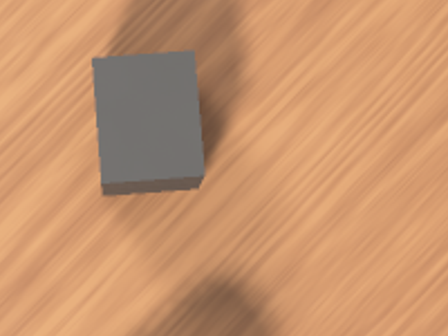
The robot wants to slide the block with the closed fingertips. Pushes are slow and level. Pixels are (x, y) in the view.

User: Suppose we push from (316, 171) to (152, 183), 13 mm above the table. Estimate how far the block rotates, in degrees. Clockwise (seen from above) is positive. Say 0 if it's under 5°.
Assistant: 43
